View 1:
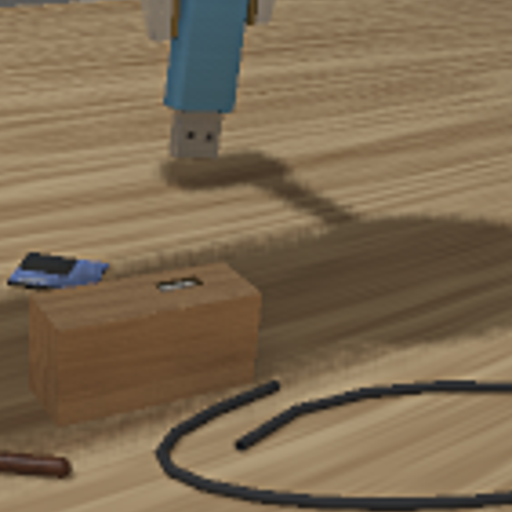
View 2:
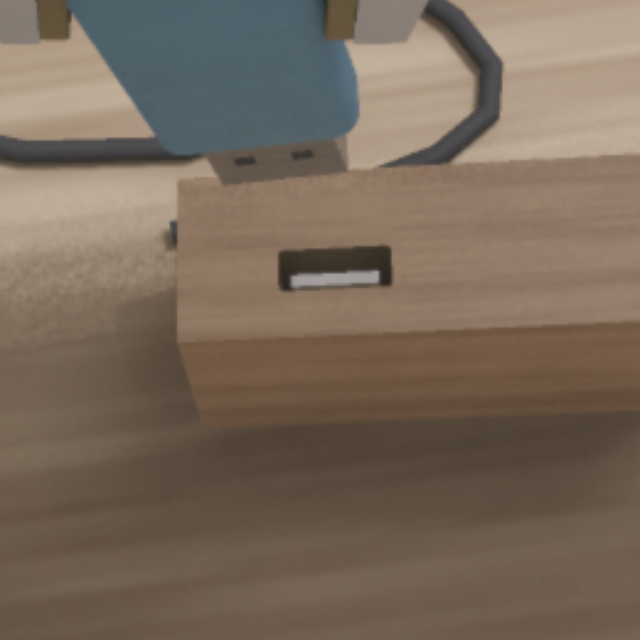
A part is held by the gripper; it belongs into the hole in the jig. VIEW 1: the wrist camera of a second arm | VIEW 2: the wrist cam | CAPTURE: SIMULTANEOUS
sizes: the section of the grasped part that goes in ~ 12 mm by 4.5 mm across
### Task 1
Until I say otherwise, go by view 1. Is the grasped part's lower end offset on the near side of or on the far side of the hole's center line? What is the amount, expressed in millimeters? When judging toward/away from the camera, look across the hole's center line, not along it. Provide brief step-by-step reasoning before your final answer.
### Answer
View 1: leading end at [192, 156], hole at [179, 284]
View 2: leading end at [284, 157], hole at [334, 268]
Let g be the gap along the axis, d the offset away from view 1's camera, and s the offset to the right in view 1
s ≈ 1.2 mm
In view 1 it looks 31.5 mm out along the axis: 0.9 g + 0.44 d = 31.5
In view 2 it looks 10.6 mm out along the axis: 0.42 g - 0.76 d + 0.49 s = 10.6
Solving: g = 32.6 mm, d = 4.9 mm
Answer: 4.9 mm to the far side
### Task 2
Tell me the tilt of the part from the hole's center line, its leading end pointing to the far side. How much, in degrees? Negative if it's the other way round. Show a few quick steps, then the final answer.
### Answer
If it were straight, the part would be seen about 70° from end-on
It's seen about 80° from end-on
Its top leans 80 - 70 = 10° to the far side, so its leading end points to the near side
Answer: -10
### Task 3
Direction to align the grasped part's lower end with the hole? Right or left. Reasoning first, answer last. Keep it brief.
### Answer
Leading end at [192, 156], hole at [179, 284]
Gap along the axis ≈ 32.7 mm
Pushed straight in, it lands at [184, 275]
Its miss has a component of 4.7 px right
Scale that way ≈ 3.88 px/mm
Offset = 4.7 / 3.88 = 1.2 mm
Answer: left
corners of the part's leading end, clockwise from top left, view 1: [167, 154], [208, 155], [218, 159], [176, 158]
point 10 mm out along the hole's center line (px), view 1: [181, 248]
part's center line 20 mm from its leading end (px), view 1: [202, 76]
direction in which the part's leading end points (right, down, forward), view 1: [-0.13, 0.98, 0.12]
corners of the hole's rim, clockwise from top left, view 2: [277, 250], [390, 244], [393, 286], [278, 291]
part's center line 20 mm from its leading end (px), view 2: [239, 71]
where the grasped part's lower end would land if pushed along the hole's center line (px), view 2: [304, 300]
